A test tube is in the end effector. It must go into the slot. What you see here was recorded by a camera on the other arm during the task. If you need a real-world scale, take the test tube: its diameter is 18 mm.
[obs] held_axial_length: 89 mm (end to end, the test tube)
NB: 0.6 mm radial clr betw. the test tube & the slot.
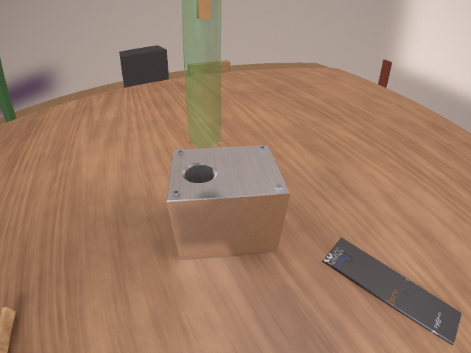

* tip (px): [205, 139]
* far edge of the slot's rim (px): [199, 163]
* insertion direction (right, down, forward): [-0.02, 0.80, 0.60]
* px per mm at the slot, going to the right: 1.6
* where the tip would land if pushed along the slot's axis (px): [207, 172]
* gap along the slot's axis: 22.9 mm
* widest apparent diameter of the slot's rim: 31 px
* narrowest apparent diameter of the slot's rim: 18 px
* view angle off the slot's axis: 54°
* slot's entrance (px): [199, 172]
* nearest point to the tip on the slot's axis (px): [197, 139]
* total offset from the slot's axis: 4.6 mm
